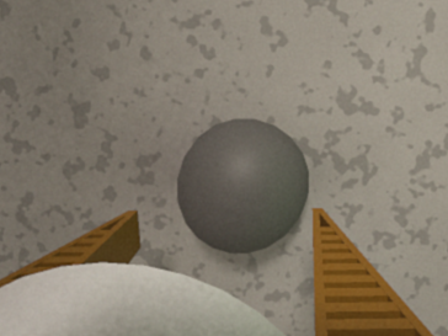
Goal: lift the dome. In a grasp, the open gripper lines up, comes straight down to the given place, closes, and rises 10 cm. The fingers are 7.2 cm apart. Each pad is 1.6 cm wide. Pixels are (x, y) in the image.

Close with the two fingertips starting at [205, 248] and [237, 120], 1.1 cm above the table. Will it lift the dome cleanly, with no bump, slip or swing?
Yes.
